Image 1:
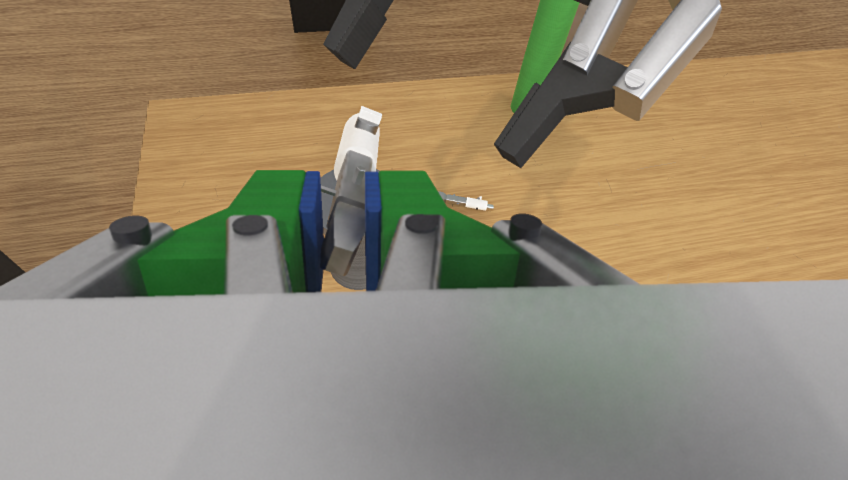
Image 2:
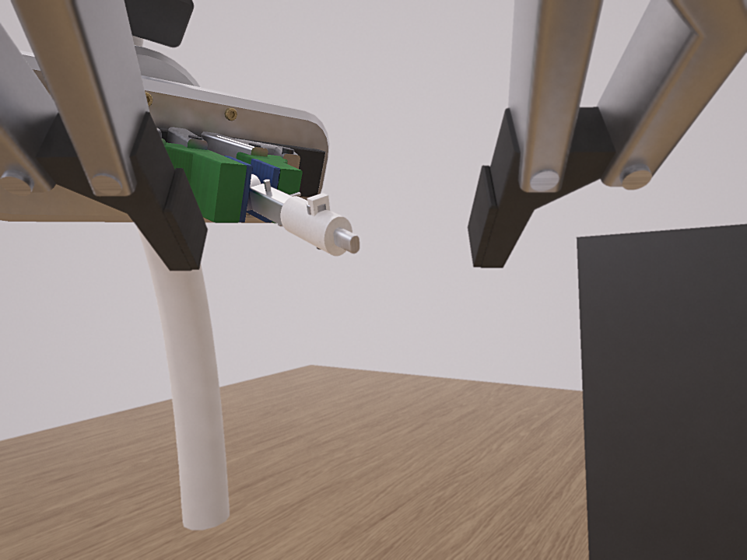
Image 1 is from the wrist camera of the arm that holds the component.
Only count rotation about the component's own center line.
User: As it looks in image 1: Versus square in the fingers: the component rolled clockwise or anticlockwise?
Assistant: clockwise
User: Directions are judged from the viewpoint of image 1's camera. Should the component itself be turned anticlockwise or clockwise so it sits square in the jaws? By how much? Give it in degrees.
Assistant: 19 degrees anticlockwise
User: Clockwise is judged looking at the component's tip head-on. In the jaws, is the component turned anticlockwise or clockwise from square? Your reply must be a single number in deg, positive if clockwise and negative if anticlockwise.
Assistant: -19
